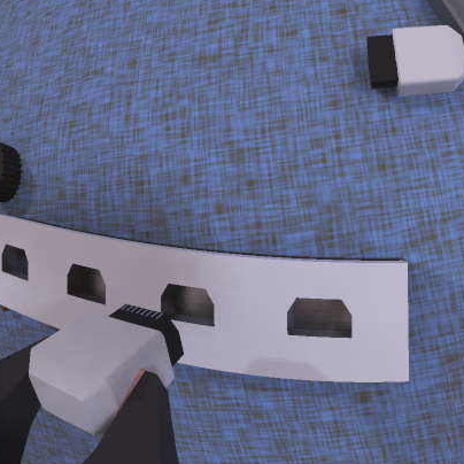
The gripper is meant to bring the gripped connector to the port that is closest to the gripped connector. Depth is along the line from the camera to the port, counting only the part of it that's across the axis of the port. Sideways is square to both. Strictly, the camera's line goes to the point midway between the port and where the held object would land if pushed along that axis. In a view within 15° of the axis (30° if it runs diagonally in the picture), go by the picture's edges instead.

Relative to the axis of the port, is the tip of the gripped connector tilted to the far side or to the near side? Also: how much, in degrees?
near side, 11°
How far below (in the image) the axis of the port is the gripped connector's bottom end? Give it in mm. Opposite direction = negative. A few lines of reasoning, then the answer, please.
Tip at x=150, y=327, port at x=186, y=304
Gap along the axis ≈ 28.2 mm
Pushed straight in, it lands at x=189, y=314
Its miss has a component of 10.2 px toward the bottom of the picture
Scale that way ≈ 2.84 px/mm
Offset = 10.2 / 2.84 = 3.6 mm
So: 3.6
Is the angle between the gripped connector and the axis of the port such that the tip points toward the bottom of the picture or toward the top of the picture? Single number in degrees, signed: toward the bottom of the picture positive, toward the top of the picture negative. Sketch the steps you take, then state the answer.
Tip at x=150, y=327
30 mm back along its center line: x=88, y=380
If it were straight, that would be at x=87, y=347
The difference has a component of 33.4 px toward the bottom of the picture
At about 4.4 px/mm, that's 33.4 / 4.4 = 7.6 mm
Its back end leans asin(7.6 / 30) = 15° that way, so its tip points toward the top of the picture
So: -15
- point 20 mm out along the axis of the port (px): x=159, y=312
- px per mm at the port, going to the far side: 2.4
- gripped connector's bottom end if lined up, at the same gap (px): x=146, y=315
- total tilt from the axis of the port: 18°
